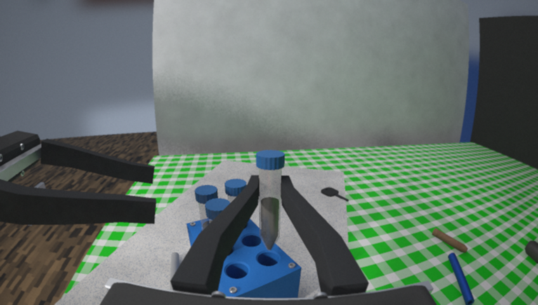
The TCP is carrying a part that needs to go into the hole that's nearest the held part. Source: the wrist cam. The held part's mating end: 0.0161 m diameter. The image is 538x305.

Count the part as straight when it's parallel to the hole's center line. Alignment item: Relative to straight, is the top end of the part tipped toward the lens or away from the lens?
The top end is tipped 3° away from the lens.
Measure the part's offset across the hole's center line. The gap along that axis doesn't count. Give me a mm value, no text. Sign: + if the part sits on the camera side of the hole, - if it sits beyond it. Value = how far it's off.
-5
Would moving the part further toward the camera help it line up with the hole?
Yes
